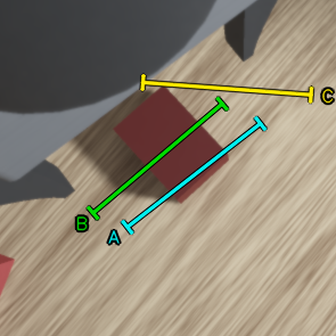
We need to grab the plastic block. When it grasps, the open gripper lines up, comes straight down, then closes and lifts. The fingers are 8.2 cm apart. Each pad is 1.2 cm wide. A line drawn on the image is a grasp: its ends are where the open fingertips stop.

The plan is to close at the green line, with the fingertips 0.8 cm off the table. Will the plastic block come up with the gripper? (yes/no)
yes
